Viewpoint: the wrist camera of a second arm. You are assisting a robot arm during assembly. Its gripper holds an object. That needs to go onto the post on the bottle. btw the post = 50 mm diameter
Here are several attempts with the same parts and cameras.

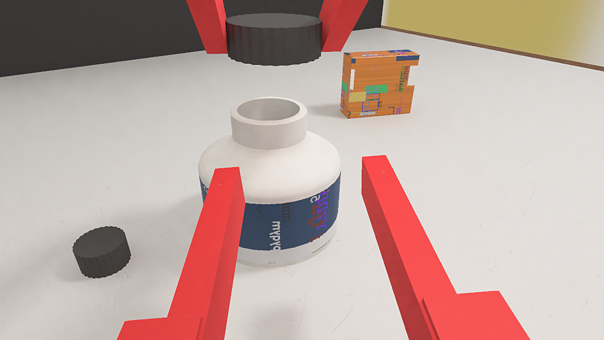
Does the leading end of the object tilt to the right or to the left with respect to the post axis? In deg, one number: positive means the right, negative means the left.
0

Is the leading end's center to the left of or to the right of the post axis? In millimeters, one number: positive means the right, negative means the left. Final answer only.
5

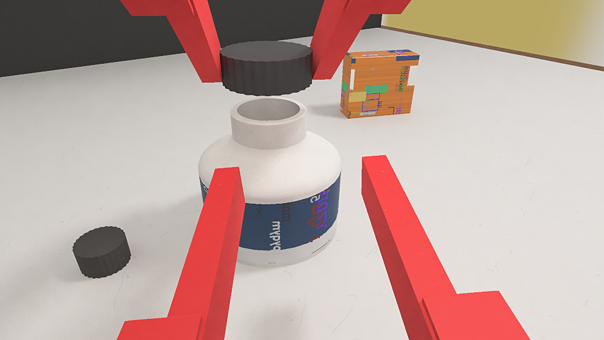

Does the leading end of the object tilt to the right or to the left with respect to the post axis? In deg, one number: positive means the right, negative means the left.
0

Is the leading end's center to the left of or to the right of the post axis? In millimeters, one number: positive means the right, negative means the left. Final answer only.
0

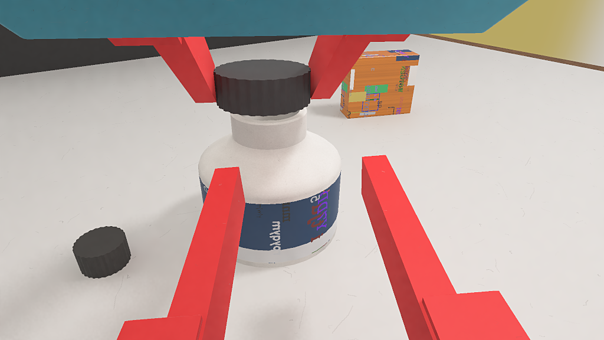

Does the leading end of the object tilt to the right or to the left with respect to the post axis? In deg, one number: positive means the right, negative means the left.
0

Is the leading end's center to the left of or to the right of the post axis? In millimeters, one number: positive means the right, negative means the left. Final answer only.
-3

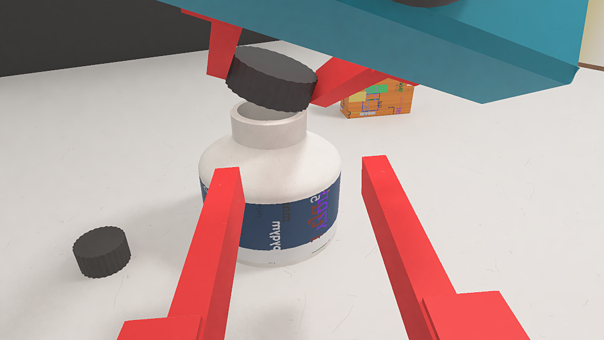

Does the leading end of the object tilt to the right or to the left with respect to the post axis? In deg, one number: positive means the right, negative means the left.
-18

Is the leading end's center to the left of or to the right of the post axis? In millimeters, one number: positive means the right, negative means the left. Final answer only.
0

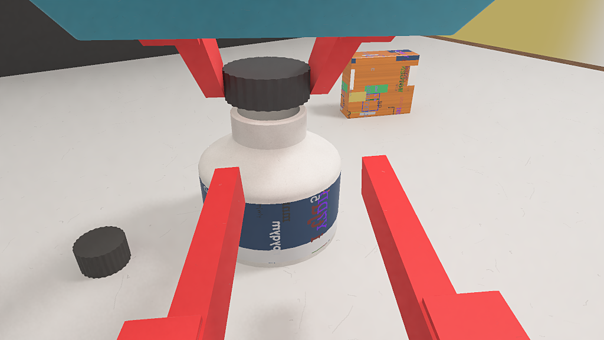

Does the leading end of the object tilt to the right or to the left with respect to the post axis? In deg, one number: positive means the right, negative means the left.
0

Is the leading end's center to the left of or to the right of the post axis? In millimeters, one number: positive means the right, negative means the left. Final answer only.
0

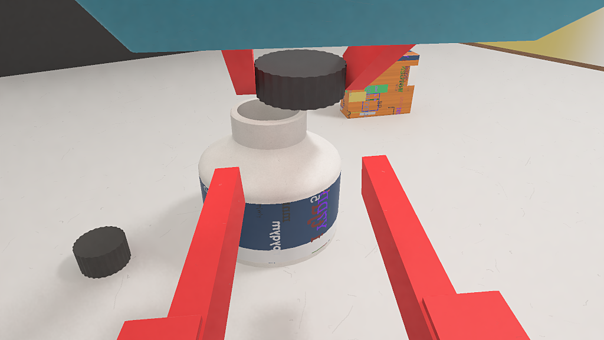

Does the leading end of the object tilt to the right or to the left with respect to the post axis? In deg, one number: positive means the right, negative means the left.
1

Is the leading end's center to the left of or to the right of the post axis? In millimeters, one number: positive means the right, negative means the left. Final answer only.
20

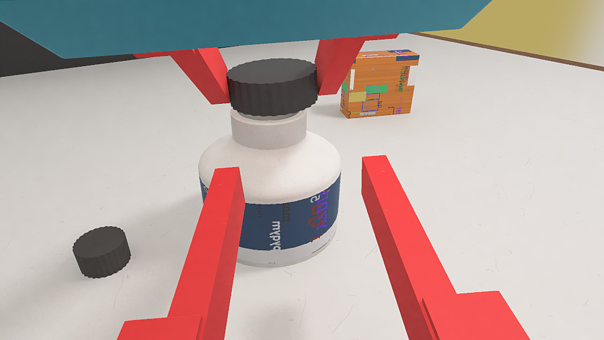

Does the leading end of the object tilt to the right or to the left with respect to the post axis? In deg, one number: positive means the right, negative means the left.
4

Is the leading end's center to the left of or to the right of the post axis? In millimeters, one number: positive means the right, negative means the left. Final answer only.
4

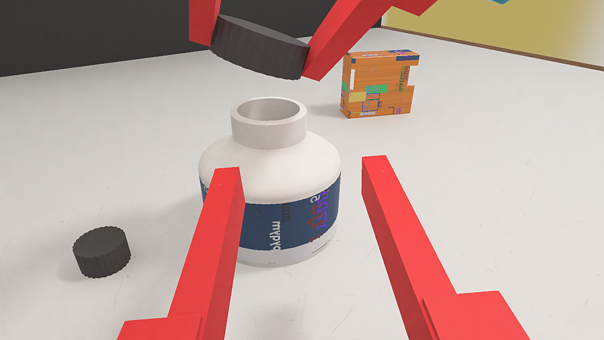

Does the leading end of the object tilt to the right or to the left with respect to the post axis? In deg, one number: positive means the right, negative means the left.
-19

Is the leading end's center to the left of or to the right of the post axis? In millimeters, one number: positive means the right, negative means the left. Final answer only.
-6
